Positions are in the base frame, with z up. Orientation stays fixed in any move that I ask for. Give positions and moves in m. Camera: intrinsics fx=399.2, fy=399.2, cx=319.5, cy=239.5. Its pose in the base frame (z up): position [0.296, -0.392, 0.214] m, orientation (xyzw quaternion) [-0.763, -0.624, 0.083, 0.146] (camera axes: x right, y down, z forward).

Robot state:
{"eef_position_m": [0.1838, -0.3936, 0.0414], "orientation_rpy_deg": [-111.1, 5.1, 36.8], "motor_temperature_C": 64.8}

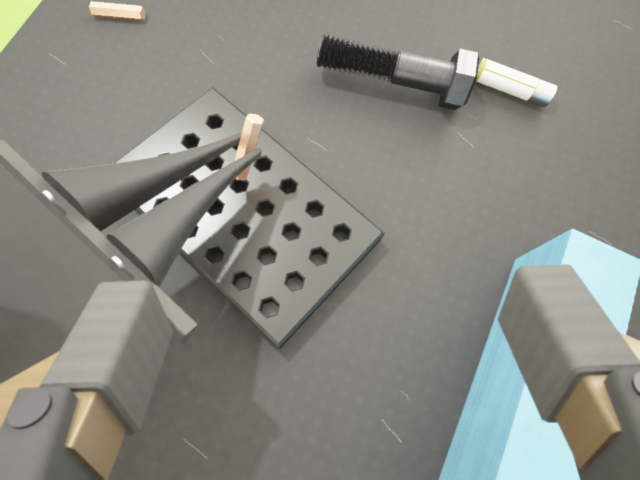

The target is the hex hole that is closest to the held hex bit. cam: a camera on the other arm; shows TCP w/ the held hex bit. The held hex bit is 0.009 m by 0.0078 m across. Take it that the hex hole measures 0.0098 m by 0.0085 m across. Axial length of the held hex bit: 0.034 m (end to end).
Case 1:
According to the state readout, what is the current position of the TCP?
[0.1838, -0.3936, 0.0414]

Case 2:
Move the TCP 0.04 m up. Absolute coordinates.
[0.1838, -0.3936, 0.0814]

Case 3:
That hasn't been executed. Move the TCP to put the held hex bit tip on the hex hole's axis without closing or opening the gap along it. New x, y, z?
[0.1815, -0.3951, 0.0414]
